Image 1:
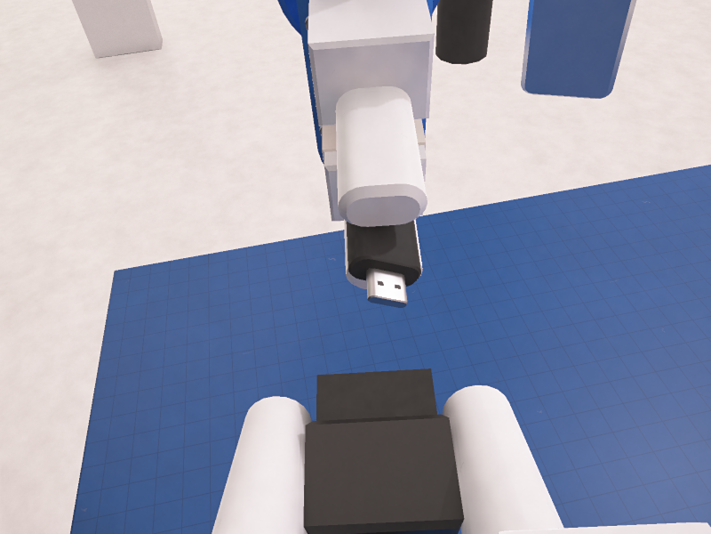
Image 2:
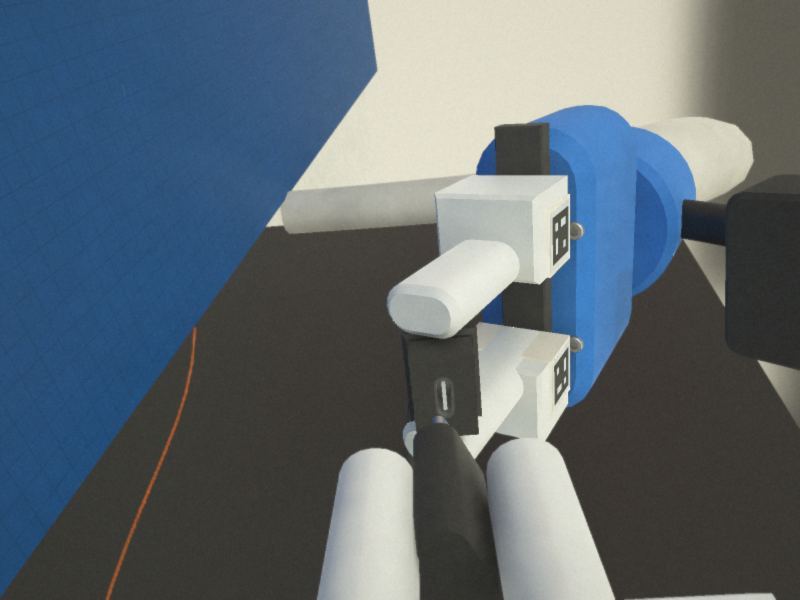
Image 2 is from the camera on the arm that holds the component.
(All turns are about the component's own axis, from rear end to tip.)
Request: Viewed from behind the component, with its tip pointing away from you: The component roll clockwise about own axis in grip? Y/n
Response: no

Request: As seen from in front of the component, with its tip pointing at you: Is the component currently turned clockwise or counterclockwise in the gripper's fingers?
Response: clockwise

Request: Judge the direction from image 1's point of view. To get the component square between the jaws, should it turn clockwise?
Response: no

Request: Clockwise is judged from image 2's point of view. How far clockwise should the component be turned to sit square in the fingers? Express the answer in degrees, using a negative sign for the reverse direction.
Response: +24
